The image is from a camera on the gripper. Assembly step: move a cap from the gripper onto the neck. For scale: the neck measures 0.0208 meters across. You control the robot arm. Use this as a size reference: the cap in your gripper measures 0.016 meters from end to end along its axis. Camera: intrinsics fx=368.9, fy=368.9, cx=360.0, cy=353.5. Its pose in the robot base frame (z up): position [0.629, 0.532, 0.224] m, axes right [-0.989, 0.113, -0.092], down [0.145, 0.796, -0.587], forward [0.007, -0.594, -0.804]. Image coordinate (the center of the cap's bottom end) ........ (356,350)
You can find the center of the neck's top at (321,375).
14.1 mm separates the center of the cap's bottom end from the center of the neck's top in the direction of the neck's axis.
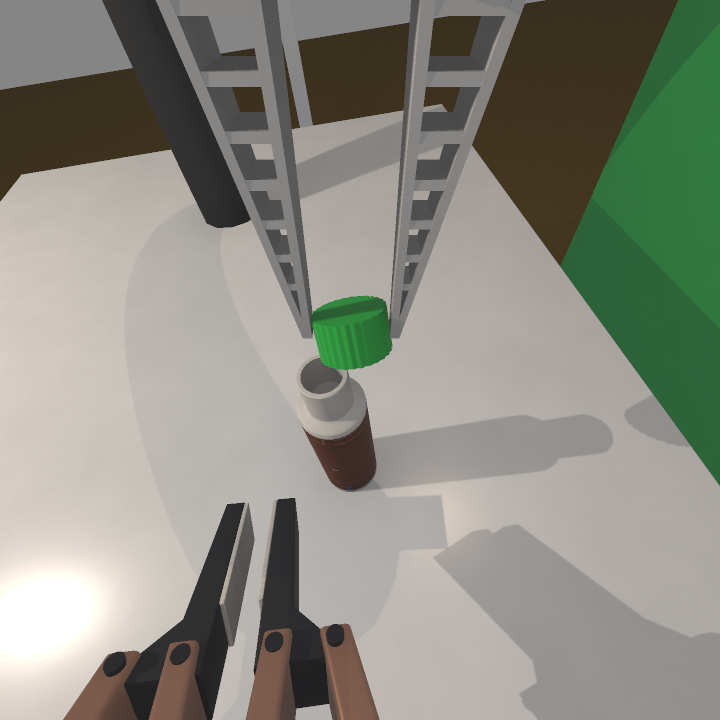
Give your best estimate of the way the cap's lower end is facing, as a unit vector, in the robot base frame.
[-0.04, 0.44, -0.90]

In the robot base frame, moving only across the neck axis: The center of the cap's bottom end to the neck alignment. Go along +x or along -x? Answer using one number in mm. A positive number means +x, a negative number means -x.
14.9

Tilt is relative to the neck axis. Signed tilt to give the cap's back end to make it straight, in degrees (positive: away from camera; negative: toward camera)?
-26°

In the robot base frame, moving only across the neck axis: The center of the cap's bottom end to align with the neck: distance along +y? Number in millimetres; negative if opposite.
-1.4

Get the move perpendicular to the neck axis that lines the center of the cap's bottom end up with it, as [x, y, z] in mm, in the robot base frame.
[14.9, -1.4, 0.0]

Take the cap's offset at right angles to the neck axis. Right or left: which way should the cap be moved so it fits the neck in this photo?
left

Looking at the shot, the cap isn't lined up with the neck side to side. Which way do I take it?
Left

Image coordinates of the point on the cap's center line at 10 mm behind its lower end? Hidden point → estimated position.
(351,325)

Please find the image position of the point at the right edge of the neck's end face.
(346,368)

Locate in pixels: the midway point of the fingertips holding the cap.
(351,331)

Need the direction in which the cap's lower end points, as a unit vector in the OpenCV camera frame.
[0.17, 0.87, 0.46]

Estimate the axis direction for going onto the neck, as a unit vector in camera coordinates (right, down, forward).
[0.09, 0.59, 0.80]

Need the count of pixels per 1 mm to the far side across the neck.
2.1

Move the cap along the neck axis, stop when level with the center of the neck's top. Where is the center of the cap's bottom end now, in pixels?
(359,372)

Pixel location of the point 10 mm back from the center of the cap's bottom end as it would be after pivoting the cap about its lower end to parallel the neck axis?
(353,333)
